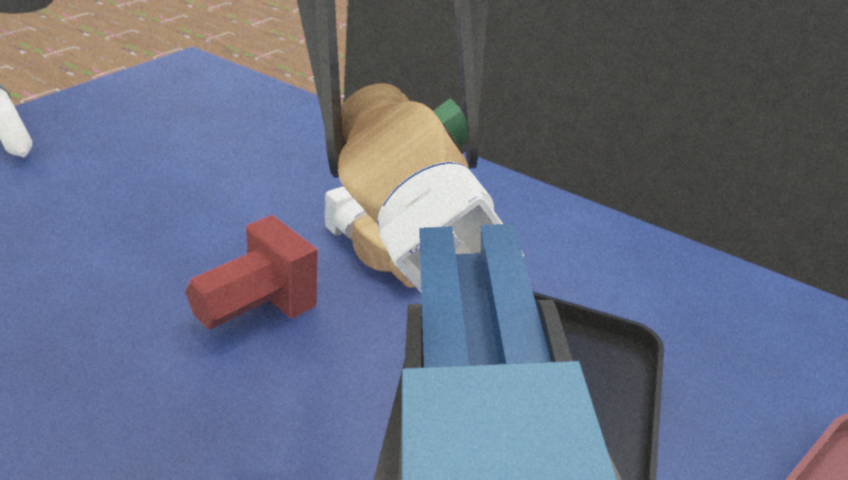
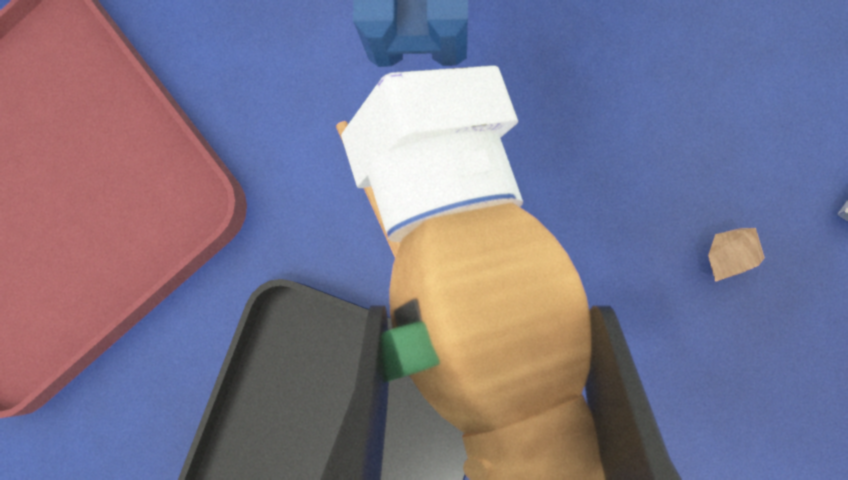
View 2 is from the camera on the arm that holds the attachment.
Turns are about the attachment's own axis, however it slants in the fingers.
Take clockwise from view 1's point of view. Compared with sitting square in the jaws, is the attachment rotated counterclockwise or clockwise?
Counterclockwise

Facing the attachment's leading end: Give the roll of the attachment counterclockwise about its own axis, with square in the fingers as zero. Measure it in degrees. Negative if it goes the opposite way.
28

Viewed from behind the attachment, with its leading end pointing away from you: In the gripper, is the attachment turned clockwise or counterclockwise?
Clockwise
